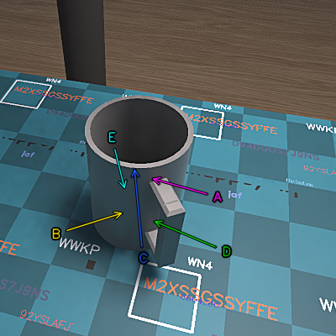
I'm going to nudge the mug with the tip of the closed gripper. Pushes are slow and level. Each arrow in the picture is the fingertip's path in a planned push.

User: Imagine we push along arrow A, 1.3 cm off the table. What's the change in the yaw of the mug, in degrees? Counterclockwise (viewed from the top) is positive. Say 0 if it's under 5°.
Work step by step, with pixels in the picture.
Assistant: The push goes from [206, 194] to [153, 178].
In the picture, it goes mostly left.
The center of mass is at [139, 187]. Projected to the push's height, it's at [137, 210].
The push's line passes above the center of mass.
Pushing left, above the center of mass, turns it counterclockwise.
Answer: 33
